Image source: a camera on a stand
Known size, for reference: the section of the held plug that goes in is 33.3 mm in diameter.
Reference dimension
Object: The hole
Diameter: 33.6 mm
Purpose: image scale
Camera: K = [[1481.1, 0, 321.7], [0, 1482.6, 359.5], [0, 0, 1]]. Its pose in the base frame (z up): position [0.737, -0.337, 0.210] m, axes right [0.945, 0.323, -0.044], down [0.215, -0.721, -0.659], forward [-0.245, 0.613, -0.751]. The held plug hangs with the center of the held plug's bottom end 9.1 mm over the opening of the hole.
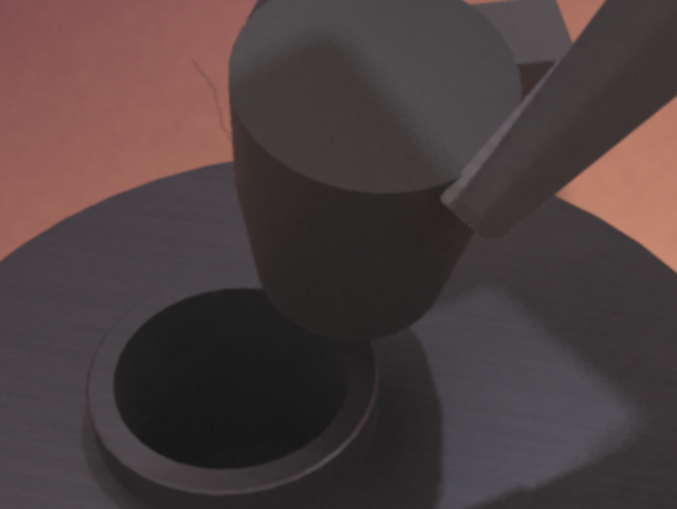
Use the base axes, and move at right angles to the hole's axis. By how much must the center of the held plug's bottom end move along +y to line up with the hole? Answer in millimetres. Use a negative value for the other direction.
-17.5
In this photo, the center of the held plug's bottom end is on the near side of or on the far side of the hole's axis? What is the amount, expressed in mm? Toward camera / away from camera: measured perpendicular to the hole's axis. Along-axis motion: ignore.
11.3 mm to the far side
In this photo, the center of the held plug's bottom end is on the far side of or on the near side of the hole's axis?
far side
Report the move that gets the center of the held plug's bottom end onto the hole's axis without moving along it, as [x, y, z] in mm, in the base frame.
[-12.1, -17.5, 0.0]
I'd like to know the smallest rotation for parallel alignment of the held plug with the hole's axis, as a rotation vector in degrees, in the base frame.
[-7, -9, 0]
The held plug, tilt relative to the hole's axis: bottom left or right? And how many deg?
5° left
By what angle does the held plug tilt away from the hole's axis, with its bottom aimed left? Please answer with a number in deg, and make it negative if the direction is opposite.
5
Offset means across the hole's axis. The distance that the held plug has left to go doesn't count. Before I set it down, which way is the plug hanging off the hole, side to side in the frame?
Right
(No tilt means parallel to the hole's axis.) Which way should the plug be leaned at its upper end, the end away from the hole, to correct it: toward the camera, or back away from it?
Back away from it
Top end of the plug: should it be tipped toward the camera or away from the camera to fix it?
away
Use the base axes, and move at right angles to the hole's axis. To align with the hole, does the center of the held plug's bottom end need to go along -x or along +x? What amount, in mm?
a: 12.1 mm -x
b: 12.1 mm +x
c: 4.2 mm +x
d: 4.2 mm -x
a
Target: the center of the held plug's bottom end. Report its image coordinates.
(350, 260)
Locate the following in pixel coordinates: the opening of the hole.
(232, 374)
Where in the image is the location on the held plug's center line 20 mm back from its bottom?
(362, 170)
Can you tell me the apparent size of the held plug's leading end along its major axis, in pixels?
190
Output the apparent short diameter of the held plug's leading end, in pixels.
153
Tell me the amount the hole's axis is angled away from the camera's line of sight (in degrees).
41
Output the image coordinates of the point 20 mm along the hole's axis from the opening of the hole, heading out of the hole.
(218, 273)
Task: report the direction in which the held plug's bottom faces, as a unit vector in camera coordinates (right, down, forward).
[-0.06, 0.53, 0.85]
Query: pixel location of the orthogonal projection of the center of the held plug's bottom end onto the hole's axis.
(226, 330)
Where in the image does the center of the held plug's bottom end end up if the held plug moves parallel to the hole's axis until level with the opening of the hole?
(352, 304)
